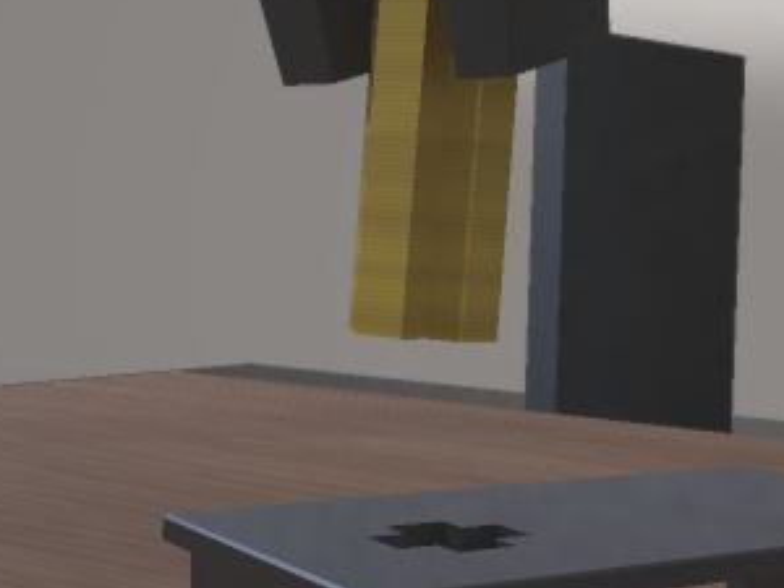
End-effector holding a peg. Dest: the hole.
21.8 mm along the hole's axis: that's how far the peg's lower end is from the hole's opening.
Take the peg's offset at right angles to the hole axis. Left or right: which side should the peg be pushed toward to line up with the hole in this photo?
right
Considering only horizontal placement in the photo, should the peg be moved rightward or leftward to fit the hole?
It should be moved rightward.
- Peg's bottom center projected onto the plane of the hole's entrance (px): (416, 535)
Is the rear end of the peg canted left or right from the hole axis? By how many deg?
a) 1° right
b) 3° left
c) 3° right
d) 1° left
c
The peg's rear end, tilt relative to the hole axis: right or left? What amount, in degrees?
Right, 3°
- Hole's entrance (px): (449, 536)
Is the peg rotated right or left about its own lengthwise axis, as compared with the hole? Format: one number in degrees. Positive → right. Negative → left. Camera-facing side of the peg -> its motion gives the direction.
23
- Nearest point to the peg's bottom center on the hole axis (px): (456, 337)
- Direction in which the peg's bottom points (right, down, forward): [-0.08, 1.00, 0.01]
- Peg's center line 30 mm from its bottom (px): (444, 60)
